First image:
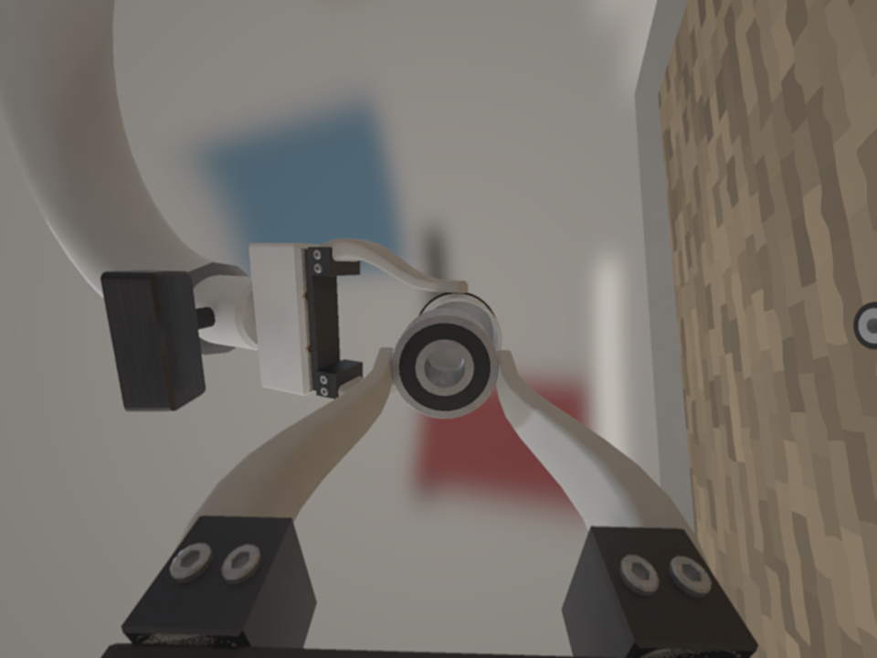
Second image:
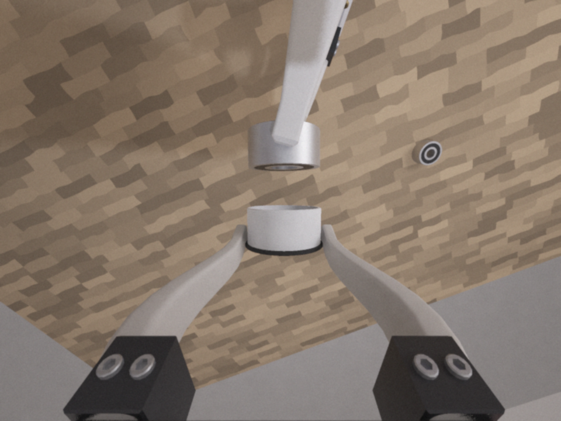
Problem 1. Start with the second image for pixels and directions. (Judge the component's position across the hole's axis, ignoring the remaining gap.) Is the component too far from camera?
No
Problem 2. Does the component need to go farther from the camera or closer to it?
Farther from the camera, by 6 mm.
